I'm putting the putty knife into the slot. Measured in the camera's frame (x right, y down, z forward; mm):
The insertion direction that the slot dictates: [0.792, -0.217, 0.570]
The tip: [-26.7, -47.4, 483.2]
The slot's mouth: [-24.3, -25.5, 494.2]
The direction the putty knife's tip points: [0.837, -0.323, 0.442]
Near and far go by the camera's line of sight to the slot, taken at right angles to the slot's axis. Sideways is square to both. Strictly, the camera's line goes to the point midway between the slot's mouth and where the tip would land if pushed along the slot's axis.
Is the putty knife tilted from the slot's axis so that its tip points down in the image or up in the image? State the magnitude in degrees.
6° up

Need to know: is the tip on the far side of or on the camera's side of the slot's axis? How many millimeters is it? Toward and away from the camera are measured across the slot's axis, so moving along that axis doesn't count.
9 mm to the camera's side

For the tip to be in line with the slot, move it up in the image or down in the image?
down

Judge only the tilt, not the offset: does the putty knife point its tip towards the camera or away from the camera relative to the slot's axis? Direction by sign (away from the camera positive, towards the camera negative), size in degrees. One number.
-8
